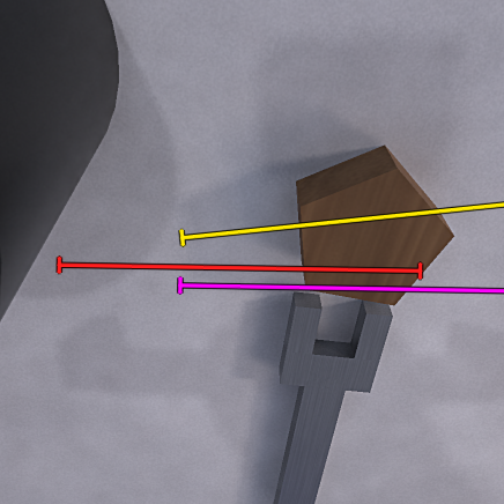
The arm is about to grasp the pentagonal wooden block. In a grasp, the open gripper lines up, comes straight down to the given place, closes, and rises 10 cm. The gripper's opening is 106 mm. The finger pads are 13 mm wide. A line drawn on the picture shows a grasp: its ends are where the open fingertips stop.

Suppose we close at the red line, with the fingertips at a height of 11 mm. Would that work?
No
